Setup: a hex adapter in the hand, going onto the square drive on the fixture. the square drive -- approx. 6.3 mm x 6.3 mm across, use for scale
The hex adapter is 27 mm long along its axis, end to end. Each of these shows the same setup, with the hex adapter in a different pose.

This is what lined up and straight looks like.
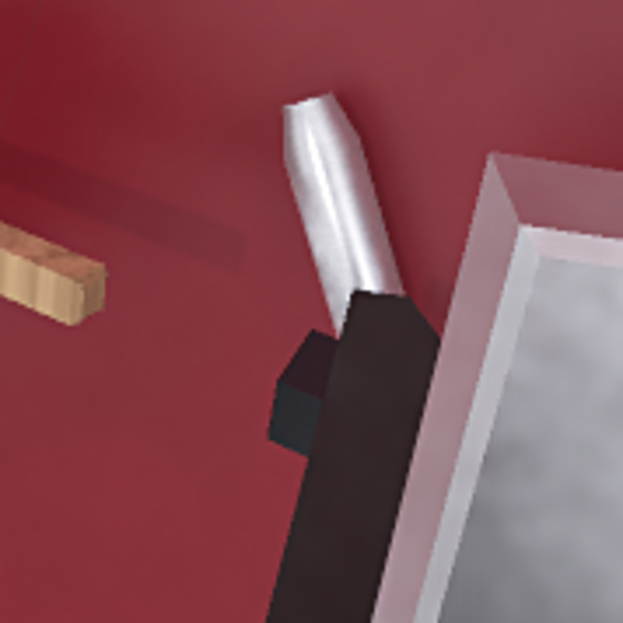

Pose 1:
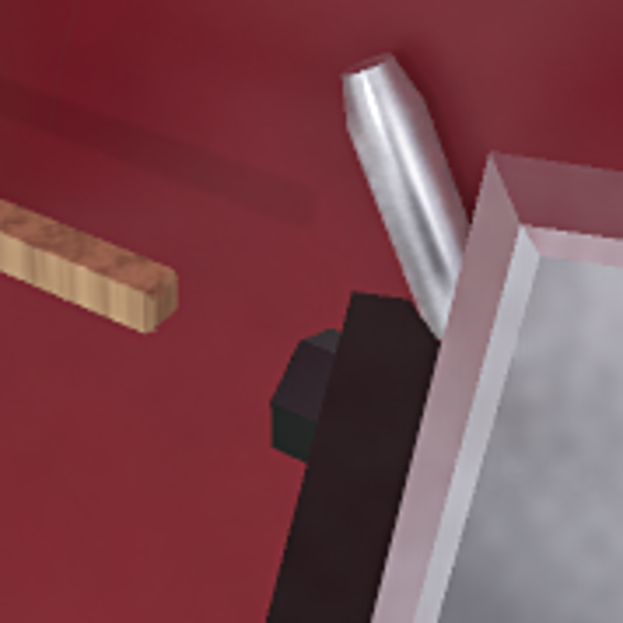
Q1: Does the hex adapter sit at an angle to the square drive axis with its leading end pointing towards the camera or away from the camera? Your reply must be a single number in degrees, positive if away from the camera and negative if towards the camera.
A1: 0.0

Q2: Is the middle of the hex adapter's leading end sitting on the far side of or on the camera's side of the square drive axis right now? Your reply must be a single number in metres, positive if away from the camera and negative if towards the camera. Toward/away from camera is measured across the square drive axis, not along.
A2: -0.0028

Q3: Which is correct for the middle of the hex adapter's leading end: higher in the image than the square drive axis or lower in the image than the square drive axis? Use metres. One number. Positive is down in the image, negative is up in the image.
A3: 0.0027

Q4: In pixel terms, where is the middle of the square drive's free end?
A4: (166, 304)

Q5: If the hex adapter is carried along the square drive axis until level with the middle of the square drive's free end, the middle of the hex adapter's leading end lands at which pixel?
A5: (147, 320)

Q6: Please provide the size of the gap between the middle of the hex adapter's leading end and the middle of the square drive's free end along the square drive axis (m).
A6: 0.0209 m

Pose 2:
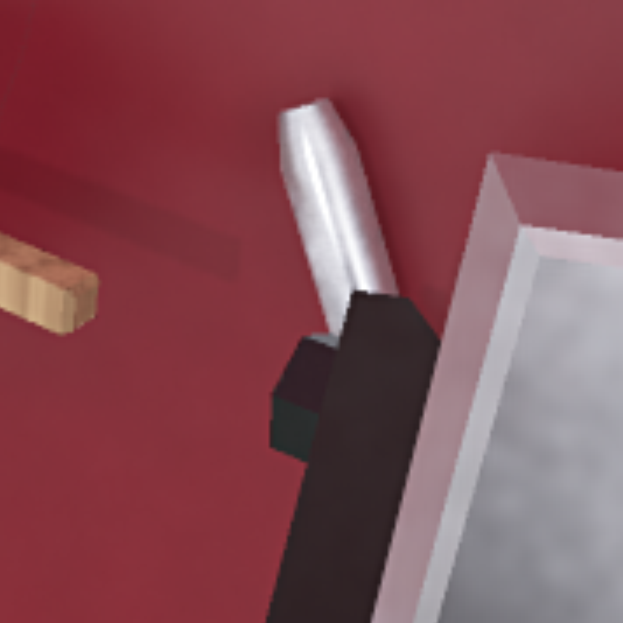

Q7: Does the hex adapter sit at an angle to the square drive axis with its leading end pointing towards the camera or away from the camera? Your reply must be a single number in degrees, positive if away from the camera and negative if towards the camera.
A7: 1.3

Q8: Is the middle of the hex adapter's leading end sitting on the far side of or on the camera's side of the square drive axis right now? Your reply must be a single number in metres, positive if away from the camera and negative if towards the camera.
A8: 0.0023

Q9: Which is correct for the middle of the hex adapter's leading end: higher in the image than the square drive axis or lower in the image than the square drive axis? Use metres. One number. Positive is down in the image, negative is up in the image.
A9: -0.0012

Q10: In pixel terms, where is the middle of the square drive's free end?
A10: (85, 307)

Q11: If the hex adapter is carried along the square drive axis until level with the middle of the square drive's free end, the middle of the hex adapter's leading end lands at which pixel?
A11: (98, 301)

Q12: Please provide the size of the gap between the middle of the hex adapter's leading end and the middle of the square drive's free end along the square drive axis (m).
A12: 0.0282 m

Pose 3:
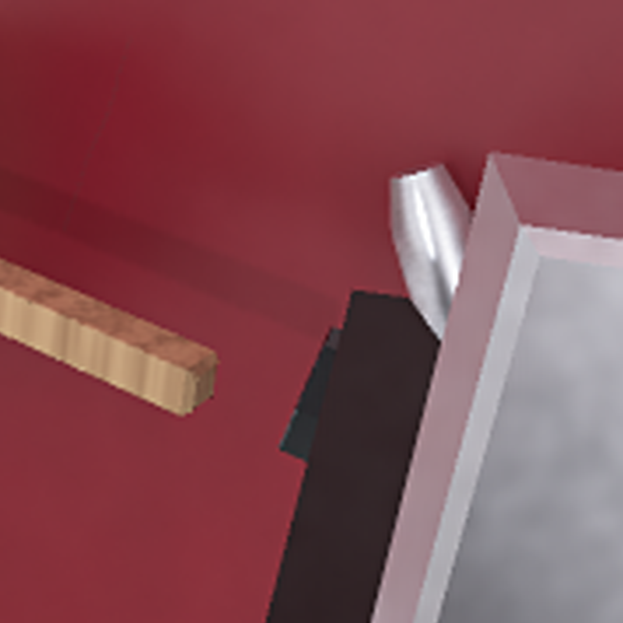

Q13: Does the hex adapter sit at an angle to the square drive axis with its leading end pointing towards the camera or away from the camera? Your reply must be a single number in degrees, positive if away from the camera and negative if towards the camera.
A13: -19.8

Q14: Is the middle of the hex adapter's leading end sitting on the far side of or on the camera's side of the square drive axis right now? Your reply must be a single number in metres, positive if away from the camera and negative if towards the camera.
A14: -0.0022

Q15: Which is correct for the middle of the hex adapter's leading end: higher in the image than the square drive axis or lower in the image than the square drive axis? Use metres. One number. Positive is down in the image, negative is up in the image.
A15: -0.0045

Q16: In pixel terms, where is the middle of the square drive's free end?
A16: (205, 386)

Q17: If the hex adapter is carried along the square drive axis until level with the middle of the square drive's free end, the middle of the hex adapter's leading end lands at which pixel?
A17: (213, 347)

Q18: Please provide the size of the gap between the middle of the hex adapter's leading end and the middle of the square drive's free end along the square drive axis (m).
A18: 0.0120 m

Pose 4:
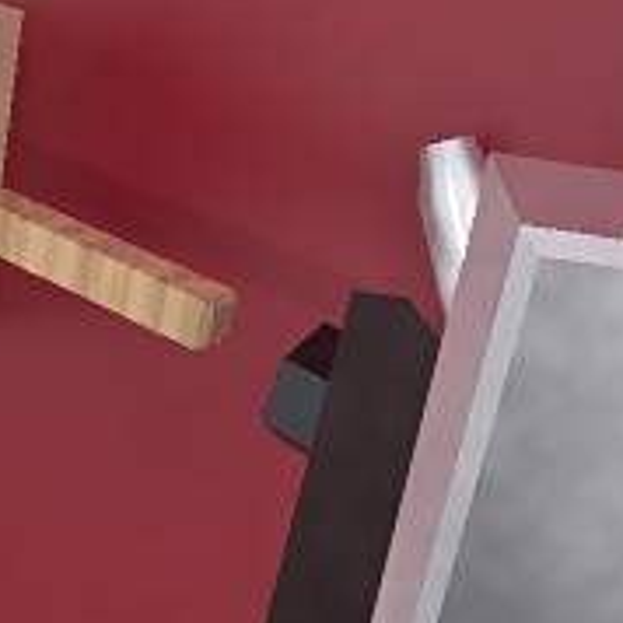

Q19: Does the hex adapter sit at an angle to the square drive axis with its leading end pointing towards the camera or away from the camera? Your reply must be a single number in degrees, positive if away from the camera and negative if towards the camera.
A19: -0.8

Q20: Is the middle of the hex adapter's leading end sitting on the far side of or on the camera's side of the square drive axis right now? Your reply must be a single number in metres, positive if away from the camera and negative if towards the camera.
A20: 0.0021

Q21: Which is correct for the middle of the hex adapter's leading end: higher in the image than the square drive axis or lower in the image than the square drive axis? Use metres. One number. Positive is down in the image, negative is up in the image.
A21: 0.0022

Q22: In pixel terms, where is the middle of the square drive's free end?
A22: (221, 323)

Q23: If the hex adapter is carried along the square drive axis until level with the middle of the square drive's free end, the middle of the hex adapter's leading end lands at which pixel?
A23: (221, 343)

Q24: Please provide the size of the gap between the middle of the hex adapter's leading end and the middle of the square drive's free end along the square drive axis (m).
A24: 0.0111 m

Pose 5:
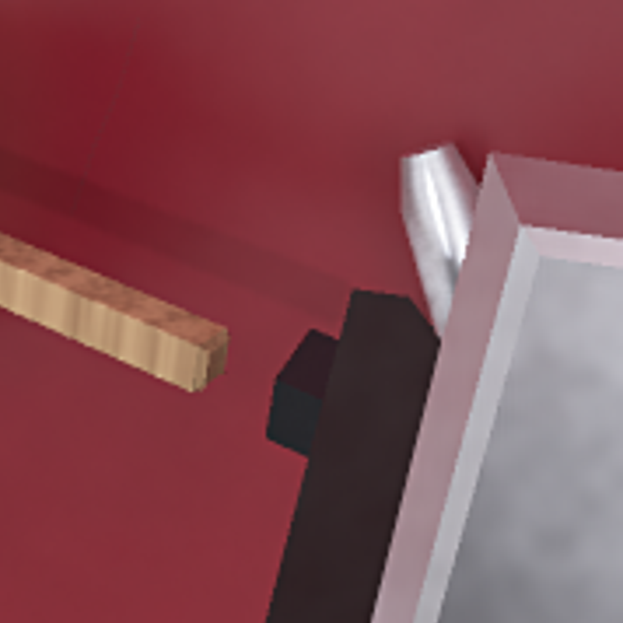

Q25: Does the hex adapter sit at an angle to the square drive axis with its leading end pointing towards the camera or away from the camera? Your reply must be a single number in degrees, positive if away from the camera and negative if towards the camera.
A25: 2.3

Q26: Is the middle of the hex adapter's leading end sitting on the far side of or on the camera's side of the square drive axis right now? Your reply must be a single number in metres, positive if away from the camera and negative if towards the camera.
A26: 0.0000

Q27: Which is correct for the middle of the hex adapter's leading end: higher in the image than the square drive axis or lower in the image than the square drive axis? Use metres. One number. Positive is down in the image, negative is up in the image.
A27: -0.0014

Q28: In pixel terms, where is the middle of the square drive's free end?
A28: (216, 363)

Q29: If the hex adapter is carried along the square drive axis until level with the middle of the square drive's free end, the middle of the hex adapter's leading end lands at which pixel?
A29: (221, 352)

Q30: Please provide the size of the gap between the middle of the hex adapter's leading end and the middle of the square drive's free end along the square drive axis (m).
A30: 0.0104 m

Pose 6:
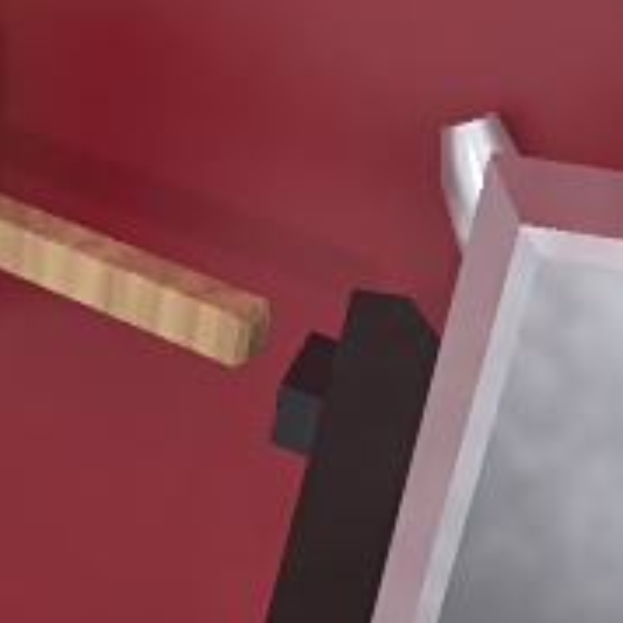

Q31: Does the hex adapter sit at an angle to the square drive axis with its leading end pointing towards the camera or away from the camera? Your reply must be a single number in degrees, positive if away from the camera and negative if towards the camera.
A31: -2.2

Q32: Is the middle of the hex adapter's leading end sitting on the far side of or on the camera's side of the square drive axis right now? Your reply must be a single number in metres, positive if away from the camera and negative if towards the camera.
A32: 0.0036

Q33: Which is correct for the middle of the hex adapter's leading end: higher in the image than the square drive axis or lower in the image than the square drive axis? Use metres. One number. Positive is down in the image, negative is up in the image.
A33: 0.0036

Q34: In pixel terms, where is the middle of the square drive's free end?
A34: (258, 336)

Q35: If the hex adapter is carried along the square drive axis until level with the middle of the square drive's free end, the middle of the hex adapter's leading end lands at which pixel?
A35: (257, 370)

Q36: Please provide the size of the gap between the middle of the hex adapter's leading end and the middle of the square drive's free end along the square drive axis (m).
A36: 0.0056 m

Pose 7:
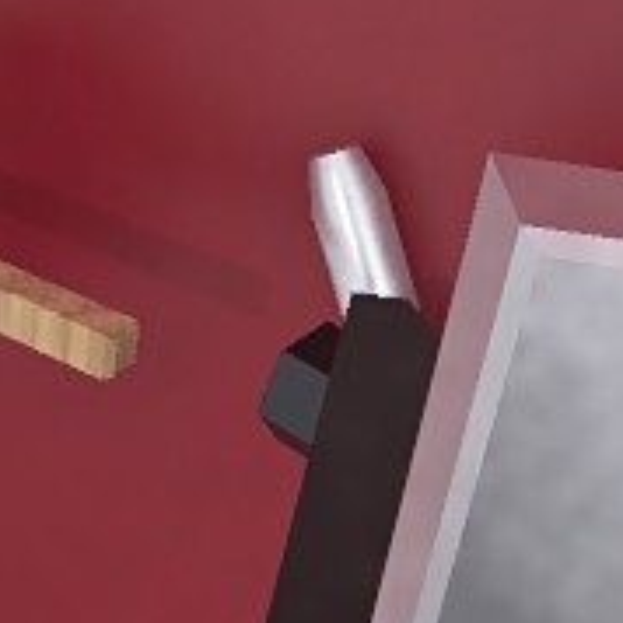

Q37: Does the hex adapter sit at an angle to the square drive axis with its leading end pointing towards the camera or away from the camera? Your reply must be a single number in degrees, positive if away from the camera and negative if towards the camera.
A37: 8.7

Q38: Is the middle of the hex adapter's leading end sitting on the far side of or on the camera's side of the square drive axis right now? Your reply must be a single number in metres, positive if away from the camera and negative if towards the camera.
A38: -0.0032

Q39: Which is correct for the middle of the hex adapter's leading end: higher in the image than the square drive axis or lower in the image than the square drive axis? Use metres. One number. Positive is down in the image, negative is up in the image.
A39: -0.0053

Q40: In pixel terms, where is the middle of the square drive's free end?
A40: (126, 352)

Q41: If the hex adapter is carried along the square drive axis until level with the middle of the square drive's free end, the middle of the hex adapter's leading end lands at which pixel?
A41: (132, 308)

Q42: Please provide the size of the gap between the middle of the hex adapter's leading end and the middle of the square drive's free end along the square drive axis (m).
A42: 0.0235 m
